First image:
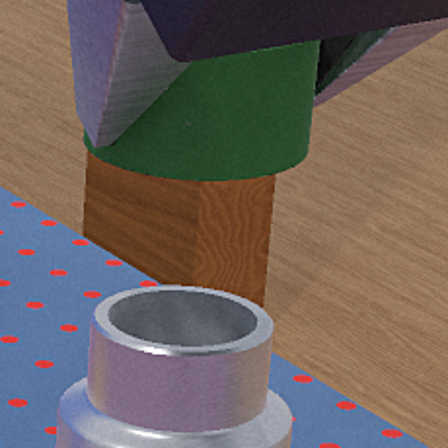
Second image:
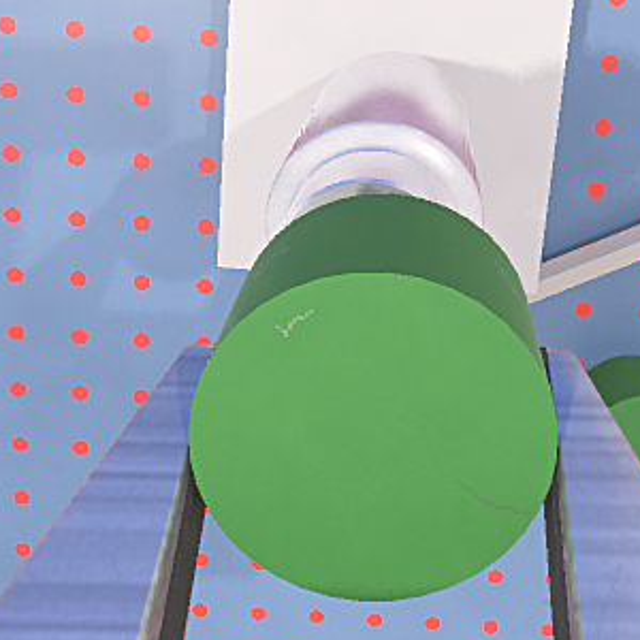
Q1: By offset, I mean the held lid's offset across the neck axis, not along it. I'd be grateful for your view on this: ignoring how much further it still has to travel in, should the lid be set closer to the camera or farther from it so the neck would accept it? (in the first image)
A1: closer
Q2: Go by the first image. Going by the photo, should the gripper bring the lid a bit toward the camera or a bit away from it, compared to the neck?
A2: A bit toward the camera, 6.6 mm.
